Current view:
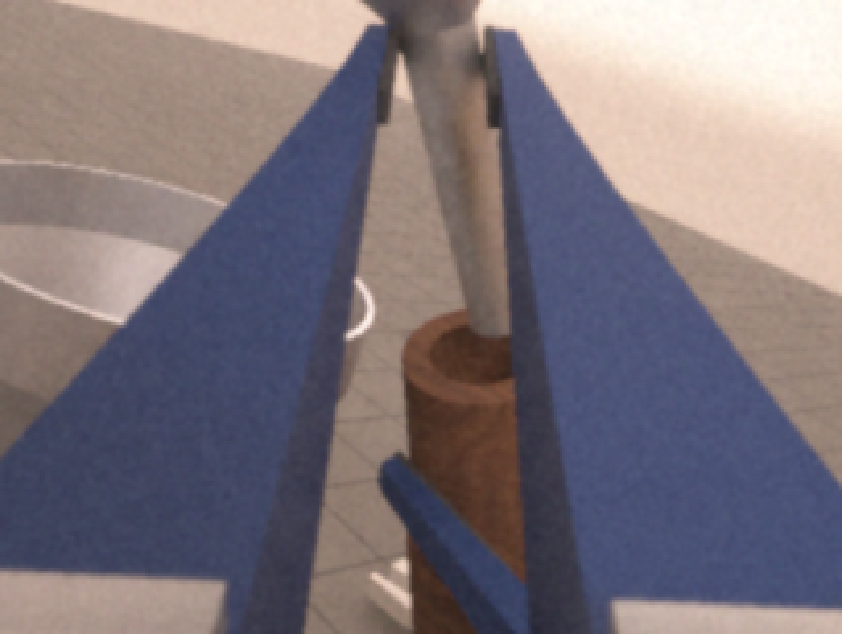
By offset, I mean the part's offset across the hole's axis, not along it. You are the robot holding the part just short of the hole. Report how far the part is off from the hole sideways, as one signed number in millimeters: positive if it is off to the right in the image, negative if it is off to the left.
+3 mm

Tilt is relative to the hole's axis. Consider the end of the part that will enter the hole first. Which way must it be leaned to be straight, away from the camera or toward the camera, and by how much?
Away from the camera, 3°

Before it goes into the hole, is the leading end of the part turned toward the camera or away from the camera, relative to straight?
toward

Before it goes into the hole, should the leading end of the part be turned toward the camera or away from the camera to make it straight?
away

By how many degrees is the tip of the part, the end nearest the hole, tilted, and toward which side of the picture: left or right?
9° to the right

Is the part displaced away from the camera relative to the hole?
No

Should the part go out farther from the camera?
Yes
